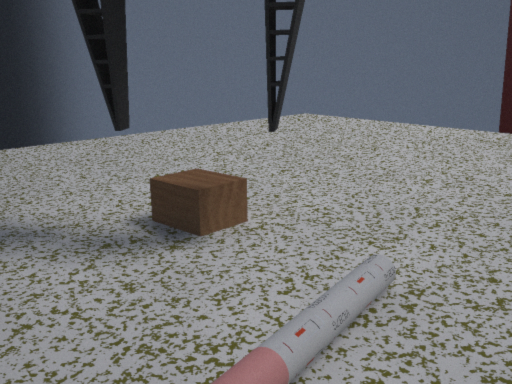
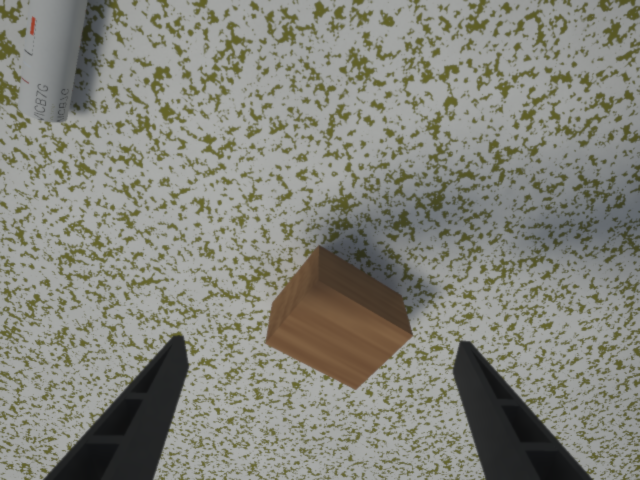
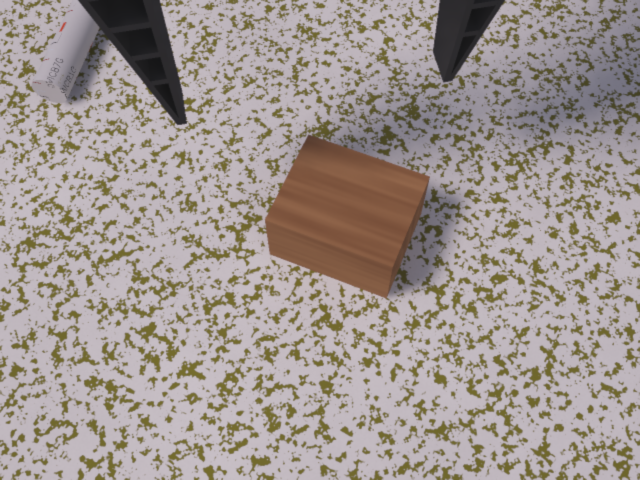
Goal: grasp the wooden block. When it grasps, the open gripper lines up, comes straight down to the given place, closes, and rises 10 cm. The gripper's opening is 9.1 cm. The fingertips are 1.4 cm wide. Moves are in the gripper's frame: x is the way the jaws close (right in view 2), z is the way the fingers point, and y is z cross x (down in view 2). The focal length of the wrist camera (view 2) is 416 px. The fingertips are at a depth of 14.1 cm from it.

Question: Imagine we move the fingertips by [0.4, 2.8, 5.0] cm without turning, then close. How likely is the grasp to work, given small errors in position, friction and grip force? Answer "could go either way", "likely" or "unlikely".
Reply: likely
